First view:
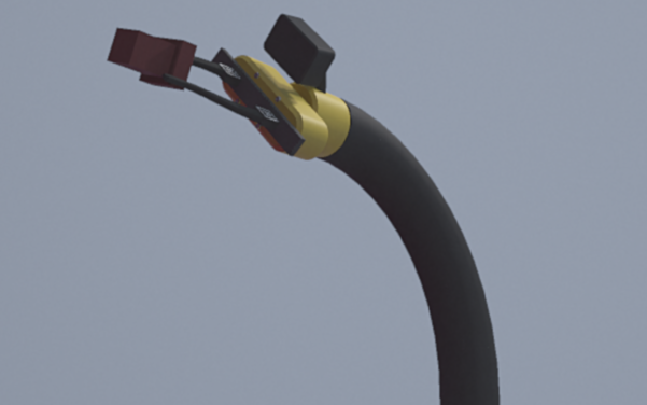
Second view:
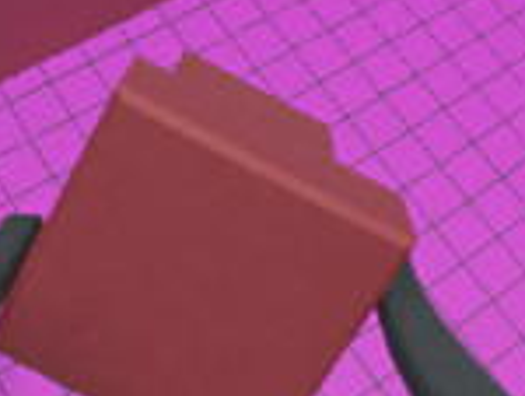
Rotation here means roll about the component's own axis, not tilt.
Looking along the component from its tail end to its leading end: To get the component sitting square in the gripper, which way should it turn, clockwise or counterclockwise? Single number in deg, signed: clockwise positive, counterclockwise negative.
-29
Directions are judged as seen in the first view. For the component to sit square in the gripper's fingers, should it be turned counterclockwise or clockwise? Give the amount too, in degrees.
29° clockwise
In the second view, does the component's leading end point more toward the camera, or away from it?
Away
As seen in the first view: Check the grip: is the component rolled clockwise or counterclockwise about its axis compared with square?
Counterclockwise
